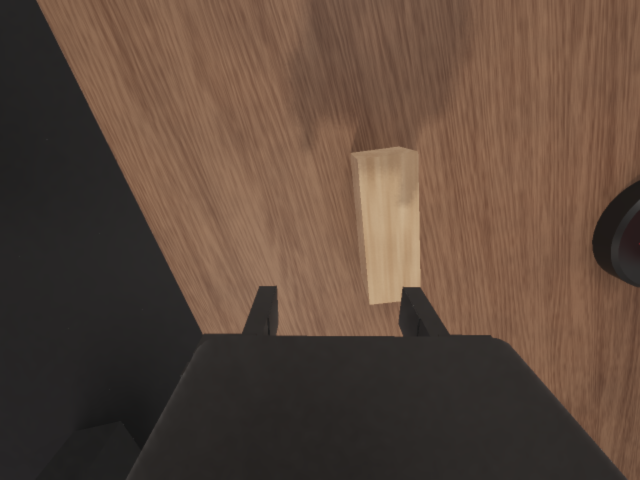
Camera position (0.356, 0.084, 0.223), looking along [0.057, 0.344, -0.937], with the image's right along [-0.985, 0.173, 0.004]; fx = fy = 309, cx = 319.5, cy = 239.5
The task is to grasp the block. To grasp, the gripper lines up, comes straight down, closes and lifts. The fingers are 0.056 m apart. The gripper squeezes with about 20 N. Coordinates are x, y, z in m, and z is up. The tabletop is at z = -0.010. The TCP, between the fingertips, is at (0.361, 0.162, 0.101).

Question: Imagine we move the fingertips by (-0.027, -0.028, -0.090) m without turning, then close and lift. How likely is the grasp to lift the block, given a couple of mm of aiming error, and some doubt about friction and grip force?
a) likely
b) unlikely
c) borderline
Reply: b

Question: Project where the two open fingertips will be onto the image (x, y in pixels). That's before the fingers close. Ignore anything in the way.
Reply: (323, 193) and (403, 194)

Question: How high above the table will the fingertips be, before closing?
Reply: 0.021 m

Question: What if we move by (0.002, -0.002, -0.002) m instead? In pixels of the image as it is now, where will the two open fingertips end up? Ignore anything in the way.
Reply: (273, 298) and (394, 299)

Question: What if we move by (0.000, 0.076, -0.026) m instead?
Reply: (310, 385) and (400, 386)

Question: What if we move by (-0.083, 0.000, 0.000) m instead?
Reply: (462, 276) and (588, 276)

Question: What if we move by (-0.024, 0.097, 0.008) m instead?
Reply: (360, 460) and (464, 461)

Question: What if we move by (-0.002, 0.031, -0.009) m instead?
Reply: (297, 344) and (405, 345)

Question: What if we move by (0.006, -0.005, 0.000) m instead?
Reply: (262, 297) and (385, 298)

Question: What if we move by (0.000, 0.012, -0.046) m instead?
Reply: (291, 280) and (383, 281)
